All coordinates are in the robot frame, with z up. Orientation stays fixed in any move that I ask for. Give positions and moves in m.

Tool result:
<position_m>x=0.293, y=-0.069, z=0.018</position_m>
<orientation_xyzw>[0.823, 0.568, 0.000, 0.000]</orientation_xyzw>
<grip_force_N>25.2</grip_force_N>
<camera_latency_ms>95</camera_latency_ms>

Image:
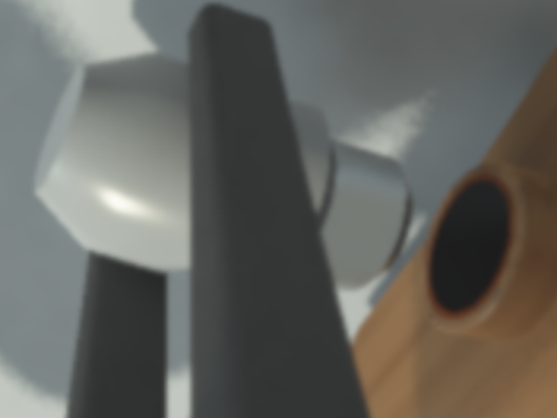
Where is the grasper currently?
x=0.293, y=-0.069, z=0.018

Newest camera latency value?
95 ms

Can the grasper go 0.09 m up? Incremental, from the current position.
x=0.000, y=0.000, z=0.090
